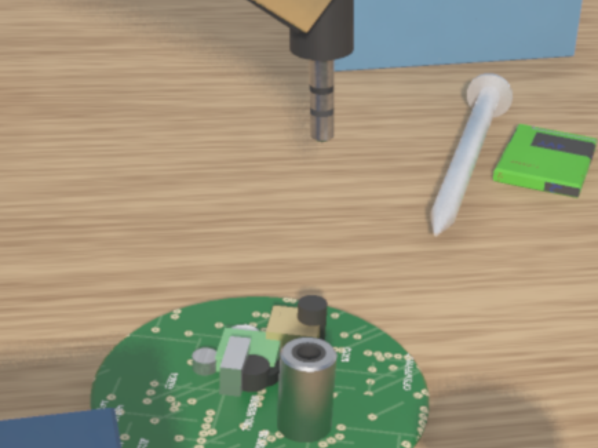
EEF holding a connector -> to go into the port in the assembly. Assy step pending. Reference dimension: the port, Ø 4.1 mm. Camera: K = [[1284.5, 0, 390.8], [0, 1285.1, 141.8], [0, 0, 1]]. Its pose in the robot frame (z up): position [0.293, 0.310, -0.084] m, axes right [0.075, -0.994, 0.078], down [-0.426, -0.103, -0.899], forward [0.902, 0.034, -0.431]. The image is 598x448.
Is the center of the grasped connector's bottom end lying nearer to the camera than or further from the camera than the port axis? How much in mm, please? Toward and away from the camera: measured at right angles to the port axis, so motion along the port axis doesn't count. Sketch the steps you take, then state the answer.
Tip at [322, 138], port at [308, 352]
Gap along the axis ≈ 43.8 mm
Pushed straight in, it lands at [307, 385]
Its miss has a component of 33.0 px nearer to the camera
Scale that way ≈ 3.64 px/mm
Offset = 33.0 / 3.64 = 9.1 mm
=> nearer, 9.1 mm
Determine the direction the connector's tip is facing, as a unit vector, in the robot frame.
[0.01, -0.06, -1.00]
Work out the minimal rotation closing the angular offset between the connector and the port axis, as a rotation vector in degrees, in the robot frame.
[3, 0, 0]
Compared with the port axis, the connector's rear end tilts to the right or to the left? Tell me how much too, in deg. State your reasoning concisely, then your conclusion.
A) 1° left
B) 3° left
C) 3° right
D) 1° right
Tip at [322, 138]
10 mm back along its center line: [321, 75]
If it were straight, that would be at [326, 75]
The difference has a component of 4.2 px to the left
At about 7.06 px/mm, that's 4.2 / 7.06 = 0.6 mm
Its rear end leans asin(0.6 / 10) = 3° that way, so its tip points to the right
=> B
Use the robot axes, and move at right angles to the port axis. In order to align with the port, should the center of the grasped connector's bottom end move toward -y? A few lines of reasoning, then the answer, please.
Move to the right ≈ -0.1 mm, along [0.10, -1.00, 0.00]
Move further from the camera ≈ 9.1 mm, along [1.00, 0.10, 0.00]
y: -0.1 × -1.0 + 9.1 × 0.1 = 1.0 mm
=> no
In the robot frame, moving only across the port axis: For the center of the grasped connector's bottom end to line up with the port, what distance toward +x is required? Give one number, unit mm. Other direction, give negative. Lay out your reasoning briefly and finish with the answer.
Move to the right ≈ -0.1 mm, along [0.10, -1.00, 0.00]
Move further from the camera ≈ 9.1 mm, along [1.00, 0.10, 0.00]
x: -0.1 × 0.1 + 9.1 × 1.0 = 9.1 mm
=> +9.1
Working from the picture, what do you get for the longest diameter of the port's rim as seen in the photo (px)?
25 px
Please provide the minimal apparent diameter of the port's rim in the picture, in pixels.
14 px
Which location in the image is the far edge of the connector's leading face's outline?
[322, 135]
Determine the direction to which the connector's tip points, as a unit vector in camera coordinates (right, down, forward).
[-0.02, 0.90, 0.43]
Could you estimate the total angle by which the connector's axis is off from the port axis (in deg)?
3°
